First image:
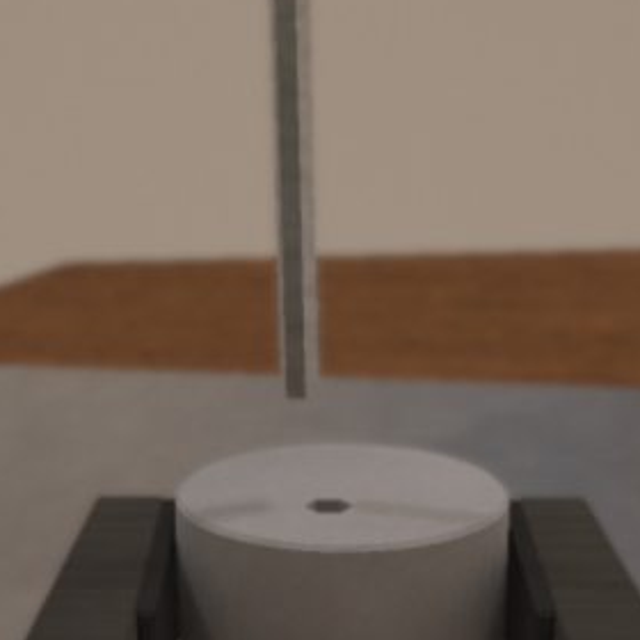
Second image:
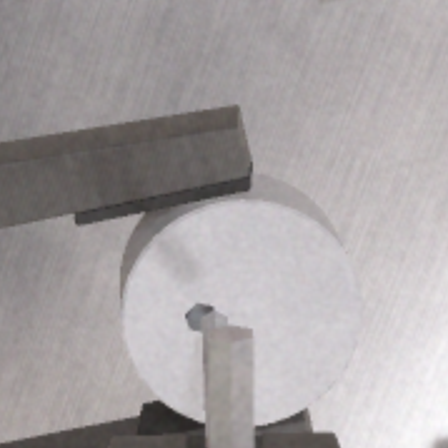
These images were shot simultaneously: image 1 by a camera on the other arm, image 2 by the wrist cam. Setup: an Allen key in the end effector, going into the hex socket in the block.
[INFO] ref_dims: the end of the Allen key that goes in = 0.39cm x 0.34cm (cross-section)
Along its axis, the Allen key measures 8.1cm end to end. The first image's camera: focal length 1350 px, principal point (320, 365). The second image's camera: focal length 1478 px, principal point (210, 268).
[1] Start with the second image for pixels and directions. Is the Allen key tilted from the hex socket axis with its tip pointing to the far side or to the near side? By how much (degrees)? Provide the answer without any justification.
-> Far side, 1°
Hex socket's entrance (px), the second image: (201, 317)

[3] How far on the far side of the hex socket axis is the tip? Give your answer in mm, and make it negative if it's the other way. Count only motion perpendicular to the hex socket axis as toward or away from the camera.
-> -2.9
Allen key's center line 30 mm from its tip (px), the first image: (291, 85)
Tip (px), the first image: (300, 395)
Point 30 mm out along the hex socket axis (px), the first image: (329, 201)
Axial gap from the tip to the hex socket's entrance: 10.8 mm
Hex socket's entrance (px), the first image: (328, 506)
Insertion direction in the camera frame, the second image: [-0.07, -0.31, 0.95]
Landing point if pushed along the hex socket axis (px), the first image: (300, 500)
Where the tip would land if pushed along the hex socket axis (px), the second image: (209, 296)
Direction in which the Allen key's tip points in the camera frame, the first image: [0.02, 0.96, 0.27]
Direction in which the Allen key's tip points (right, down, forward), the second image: [-0.02, -0.30, 0.95]
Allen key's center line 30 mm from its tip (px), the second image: (219, 413)
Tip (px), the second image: (214, 323)

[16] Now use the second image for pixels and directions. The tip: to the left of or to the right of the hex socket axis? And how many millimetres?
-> Right, 1.7 mm

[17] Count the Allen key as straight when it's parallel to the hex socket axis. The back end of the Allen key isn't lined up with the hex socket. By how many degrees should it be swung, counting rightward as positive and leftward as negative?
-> +3°

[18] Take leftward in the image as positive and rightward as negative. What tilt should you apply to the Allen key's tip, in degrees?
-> 3°
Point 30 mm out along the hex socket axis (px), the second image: (216, 403)

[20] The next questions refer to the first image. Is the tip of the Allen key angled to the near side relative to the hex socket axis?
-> No

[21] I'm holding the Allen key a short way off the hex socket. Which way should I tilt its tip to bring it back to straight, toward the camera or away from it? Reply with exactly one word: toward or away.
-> toward
